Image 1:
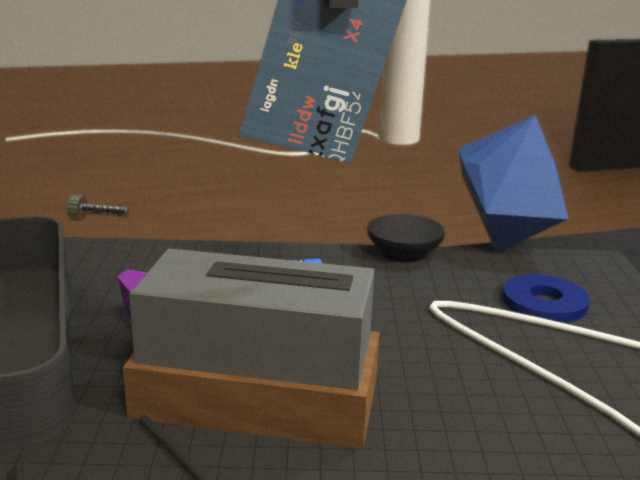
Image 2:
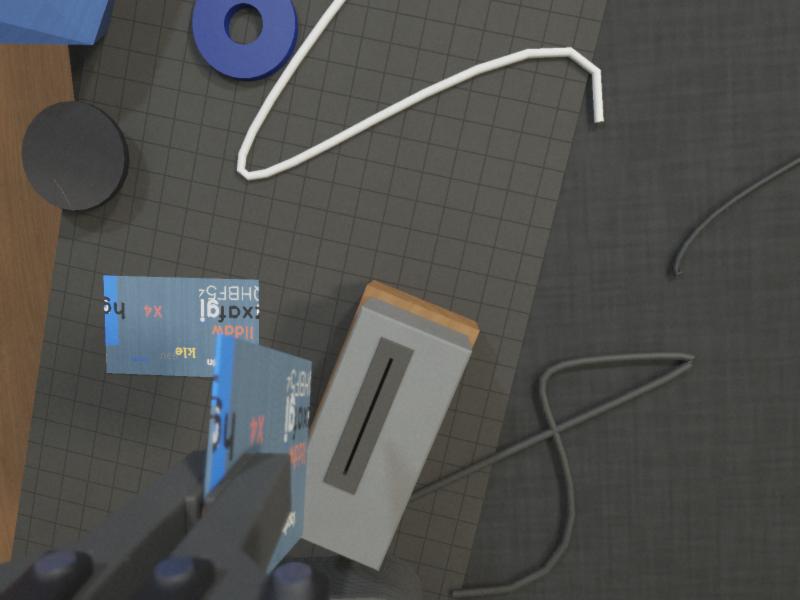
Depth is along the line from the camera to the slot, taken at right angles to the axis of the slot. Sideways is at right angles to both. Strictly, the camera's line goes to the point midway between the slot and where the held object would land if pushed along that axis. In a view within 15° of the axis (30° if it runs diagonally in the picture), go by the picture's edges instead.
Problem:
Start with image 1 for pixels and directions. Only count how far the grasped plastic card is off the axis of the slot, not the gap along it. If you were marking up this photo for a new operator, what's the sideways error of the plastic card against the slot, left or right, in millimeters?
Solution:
Right, 7 mm

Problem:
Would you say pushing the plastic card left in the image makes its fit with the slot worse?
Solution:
No

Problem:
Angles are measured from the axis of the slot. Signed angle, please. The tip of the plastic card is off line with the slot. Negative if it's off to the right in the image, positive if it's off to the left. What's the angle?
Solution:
16°

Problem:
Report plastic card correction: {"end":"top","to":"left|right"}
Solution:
{"end":"top","to":"left"}

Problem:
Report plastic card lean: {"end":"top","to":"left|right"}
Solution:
{"end":"top","to":"right"}

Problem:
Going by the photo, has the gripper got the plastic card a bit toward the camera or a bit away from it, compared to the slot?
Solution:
A bit away from the camera, 14 mm.
